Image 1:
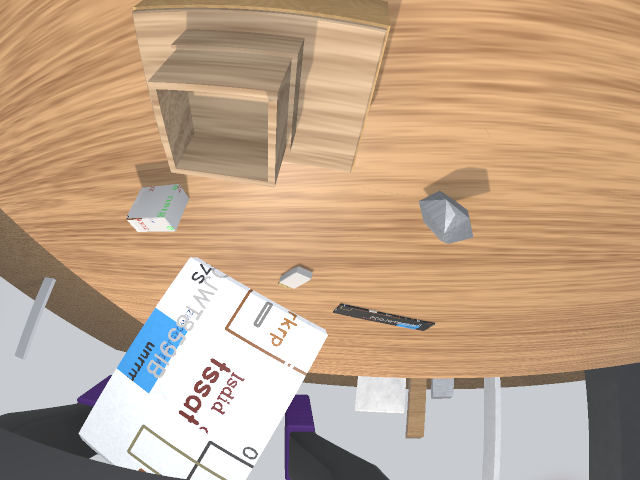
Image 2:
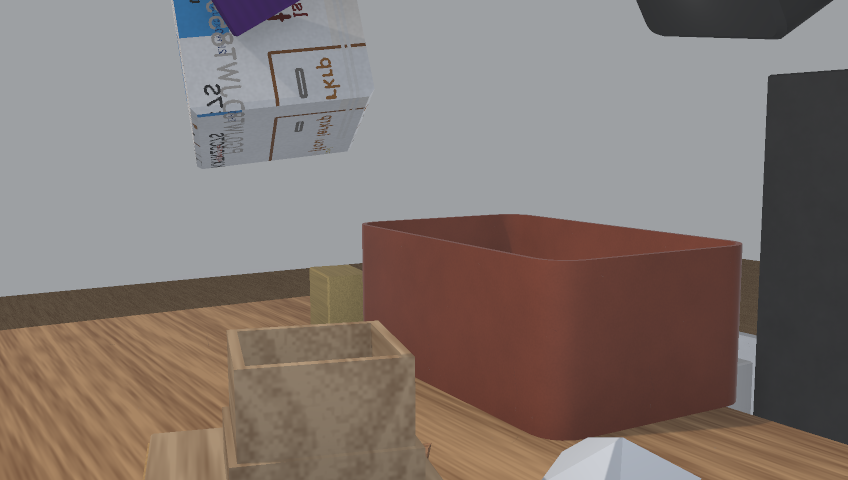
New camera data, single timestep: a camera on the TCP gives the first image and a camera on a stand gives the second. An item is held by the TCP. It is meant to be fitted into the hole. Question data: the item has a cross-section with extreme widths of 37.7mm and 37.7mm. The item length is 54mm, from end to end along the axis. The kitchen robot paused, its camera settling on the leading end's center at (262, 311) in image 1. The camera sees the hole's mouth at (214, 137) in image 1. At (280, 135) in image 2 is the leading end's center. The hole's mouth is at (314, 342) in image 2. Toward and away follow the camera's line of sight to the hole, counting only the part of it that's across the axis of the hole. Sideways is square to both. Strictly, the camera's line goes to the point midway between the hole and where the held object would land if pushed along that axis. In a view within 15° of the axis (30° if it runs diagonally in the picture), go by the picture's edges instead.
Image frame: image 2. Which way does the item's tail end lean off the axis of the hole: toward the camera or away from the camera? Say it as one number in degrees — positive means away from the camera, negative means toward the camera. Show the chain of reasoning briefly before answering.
If it were straight, the item would be seen about 90° from end-on
It's seen about 109° from end-on
Its tail end leans 109 - 90 = 19° away from the camera, so its leading end points toward the camera
Answer: 19
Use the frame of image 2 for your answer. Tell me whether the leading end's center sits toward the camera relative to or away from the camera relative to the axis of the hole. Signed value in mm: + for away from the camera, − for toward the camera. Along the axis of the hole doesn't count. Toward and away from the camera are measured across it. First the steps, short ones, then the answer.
Image 2: leading end at (280, 135), hole at (314, 342)
Image 1: leading end at (262, 311), hole at (214, 137)
Let g be the gap along the axis, d the offset away from image 2's camera, and s the offset to the right in image 2
s ≈ -7.0 mm
In image 2 it looks 46.5 mm out along the axis: 0.97 g + 0.23 d = 46.5
In image 1 it looks 31.3 mm across the axis (right is positive): -0.95 d - 0.33 s = 31.3
Solving: g = 55.2 mm, d = -30.5 mm
Answer: -30.5
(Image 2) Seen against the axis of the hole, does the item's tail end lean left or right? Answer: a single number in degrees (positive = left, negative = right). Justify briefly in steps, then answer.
Leading end at (280, 135)
20 mm back along its center line: (266, 52)
If it were straight, that would be at (278, 44)
The difference has a component of 13.0 px left
At about 4.51 px/mm, that's 13.0 / 4.51 = 2.9 mm
Its tail end leans asin(2.9 / 20) = 8° that way, so its leading end points right
Answer: 8
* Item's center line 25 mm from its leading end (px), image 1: (216, 388)
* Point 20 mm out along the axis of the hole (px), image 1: (195, 178)
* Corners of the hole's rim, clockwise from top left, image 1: (155, 89), (268, 98), (267, 181), (175, 168)
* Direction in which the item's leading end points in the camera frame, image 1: [0.46, -0.77, 0.43]
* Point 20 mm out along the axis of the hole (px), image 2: (312, 268)
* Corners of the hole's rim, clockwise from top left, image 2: (236, 331), (370, 323), (401, 354), (245, 366)
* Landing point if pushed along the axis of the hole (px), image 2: (286, 374)
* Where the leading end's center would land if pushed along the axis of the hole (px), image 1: (295, 169)
